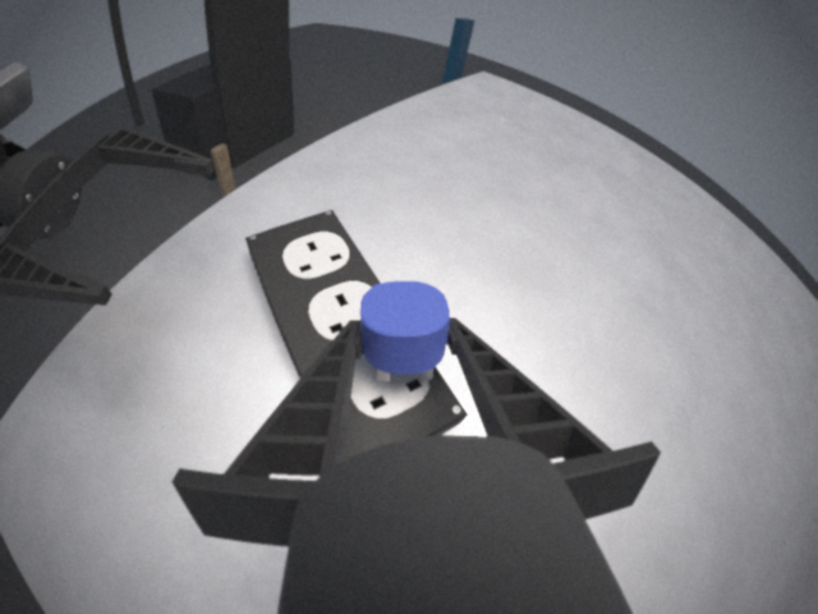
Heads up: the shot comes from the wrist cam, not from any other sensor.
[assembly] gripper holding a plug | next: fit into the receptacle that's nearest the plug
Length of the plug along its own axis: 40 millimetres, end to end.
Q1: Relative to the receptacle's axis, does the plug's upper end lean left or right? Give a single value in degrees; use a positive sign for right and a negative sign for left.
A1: -9
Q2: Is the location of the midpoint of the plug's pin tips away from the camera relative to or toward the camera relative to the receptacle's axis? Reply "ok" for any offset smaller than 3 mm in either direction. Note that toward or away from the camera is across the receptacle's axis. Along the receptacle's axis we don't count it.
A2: Away
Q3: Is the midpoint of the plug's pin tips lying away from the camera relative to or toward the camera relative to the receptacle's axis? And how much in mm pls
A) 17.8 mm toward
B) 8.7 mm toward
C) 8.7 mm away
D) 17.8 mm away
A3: C
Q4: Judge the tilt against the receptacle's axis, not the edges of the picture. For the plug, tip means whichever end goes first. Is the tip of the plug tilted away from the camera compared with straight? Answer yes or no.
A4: no
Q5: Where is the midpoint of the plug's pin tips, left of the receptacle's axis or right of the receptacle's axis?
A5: Right
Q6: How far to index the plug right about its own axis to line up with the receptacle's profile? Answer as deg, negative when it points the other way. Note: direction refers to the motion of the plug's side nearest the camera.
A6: 28
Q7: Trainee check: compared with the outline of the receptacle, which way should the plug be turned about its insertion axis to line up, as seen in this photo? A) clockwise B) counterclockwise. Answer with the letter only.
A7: B
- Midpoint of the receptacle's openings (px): [387, 379]
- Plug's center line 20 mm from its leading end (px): [404, 337]
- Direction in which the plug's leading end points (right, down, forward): [-0.03, 0.79, 0.62]
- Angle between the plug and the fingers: 73 deg
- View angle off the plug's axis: 44 deg
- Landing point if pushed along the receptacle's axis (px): [402, 368]
